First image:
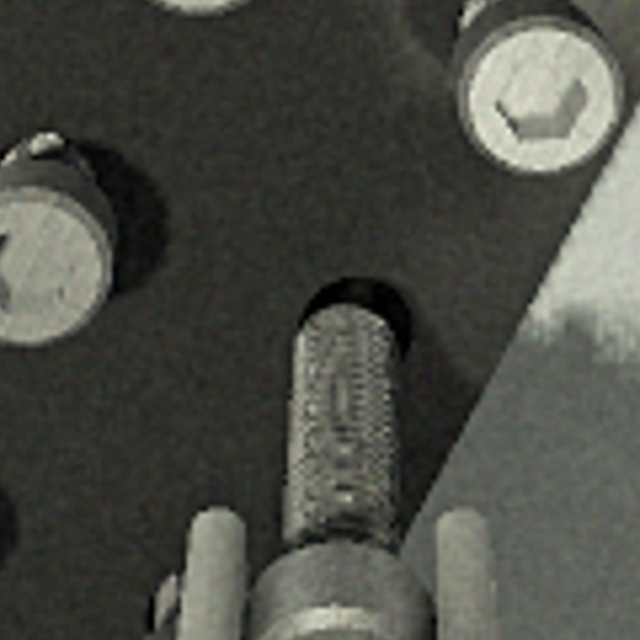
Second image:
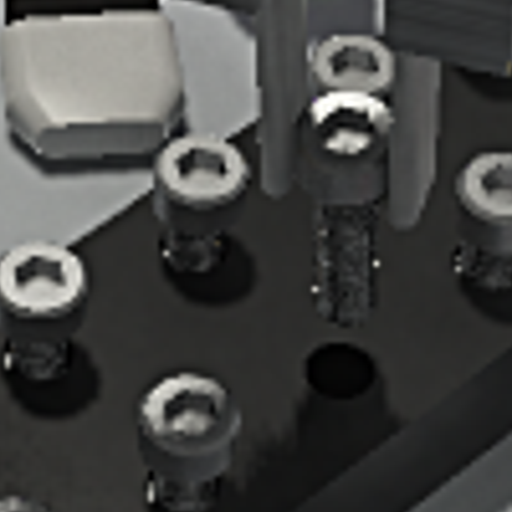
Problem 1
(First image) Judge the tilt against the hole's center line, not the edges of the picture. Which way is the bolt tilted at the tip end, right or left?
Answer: Right
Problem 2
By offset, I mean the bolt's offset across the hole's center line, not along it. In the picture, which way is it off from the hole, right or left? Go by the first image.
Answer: left
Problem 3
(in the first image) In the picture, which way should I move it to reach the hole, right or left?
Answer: right
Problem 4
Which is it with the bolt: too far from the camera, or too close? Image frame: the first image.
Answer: Too close to the camera, 3 mm.
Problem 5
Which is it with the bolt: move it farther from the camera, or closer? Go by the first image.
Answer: Move it farther from the camera, 3 mm.
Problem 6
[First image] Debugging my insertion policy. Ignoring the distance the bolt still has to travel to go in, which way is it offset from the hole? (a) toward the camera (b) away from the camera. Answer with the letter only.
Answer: a
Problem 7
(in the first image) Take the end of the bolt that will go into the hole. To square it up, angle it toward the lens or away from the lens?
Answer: Away from the lens
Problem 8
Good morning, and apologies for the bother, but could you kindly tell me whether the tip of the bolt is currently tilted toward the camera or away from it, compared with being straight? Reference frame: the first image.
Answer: Toward
